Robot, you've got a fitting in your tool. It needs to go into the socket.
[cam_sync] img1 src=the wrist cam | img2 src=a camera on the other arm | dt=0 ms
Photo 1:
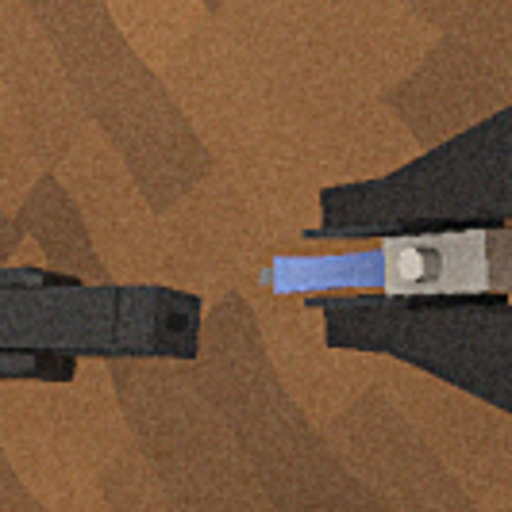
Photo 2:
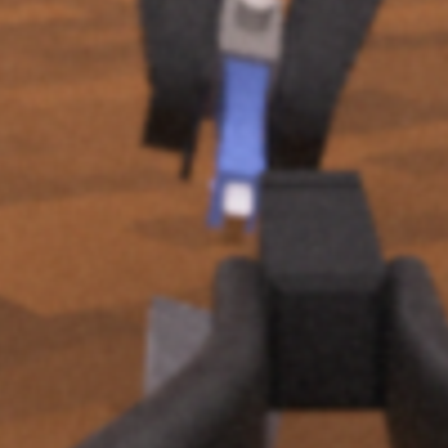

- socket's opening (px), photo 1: (177, 321)
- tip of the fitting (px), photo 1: (271, 276)
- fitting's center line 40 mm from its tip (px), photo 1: (476, 261)
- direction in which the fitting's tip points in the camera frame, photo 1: [-0.54, 0.02, 0.84]
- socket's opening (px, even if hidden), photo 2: (308, 226)
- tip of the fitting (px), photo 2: (233, 229)
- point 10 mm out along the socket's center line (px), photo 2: (304, 201)
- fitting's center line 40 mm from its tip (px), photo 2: (244, 45)
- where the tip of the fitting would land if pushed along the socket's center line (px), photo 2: (234, 265)
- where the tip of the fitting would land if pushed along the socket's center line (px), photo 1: (197, 279)
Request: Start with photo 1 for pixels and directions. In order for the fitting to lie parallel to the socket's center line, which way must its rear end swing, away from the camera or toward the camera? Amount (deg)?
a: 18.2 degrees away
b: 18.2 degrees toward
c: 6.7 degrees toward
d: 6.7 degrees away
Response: a
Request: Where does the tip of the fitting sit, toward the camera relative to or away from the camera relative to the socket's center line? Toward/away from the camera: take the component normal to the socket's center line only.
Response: away
